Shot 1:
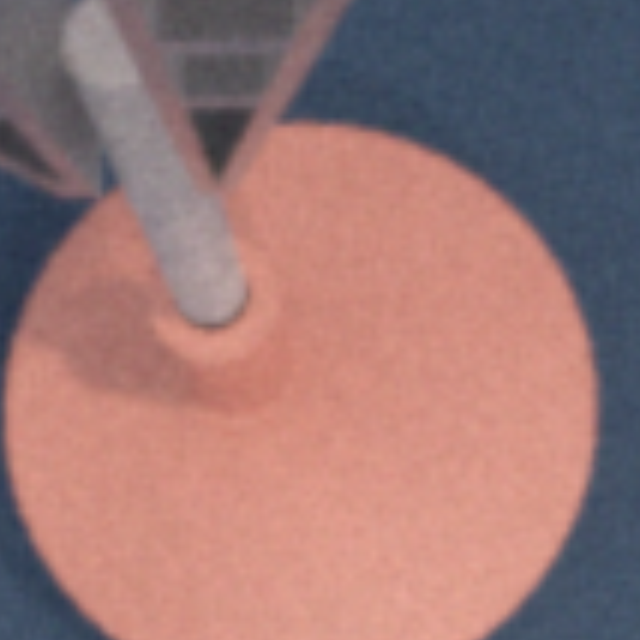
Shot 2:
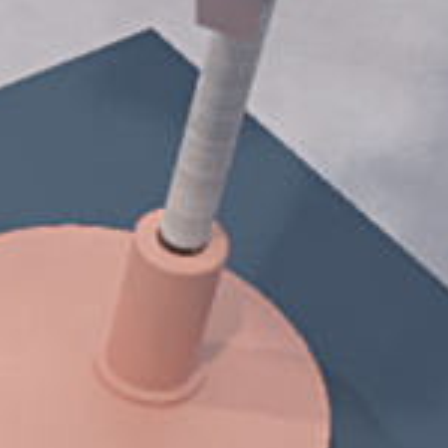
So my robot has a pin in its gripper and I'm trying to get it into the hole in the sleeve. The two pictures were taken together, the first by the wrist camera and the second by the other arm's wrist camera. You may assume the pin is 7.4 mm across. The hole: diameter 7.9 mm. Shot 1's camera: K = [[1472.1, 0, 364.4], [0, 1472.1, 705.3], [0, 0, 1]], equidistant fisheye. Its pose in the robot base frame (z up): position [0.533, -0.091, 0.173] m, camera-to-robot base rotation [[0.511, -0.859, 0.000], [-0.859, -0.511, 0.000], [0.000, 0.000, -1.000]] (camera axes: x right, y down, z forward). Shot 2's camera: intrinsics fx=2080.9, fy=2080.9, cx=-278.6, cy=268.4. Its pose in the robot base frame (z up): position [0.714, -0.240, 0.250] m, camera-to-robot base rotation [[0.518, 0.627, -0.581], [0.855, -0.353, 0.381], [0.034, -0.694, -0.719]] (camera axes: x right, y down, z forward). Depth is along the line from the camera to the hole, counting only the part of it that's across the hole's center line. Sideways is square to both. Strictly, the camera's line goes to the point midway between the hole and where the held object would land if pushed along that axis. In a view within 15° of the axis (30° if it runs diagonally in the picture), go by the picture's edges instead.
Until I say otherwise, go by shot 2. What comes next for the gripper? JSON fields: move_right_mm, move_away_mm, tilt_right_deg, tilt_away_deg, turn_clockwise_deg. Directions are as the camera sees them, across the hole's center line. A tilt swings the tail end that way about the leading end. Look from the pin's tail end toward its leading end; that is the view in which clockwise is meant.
{"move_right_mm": -0.1, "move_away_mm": 0.0, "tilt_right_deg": 0, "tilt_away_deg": 0, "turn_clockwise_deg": 0}
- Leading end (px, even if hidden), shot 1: (210, 291)
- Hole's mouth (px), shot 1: (212, 295)
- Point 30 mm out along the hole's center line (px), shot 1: (176, 199)
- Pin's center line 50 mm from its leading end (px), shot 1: (140, 100)
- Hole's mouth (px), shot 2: (182, 238)
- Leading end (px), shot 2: (183, 233)
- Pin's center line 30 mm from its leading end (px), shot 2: (224, 86)
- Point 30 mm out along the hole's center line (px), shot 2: (222, 92)
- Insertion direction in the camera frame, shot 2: [-0.03, 0.69, 0.72]
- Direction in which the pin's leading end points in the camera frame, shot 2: [-0.03, 0.69, 0.72]
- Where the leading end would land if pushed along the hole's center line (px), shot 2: (182, 238)
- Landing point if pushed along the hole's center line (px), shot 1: (212, 294)

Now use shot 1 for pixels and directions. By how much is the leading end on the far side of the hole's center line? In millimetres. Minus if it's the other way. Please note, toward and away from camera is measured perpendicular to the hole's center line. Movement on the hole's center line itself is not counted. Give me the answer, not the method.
0.1
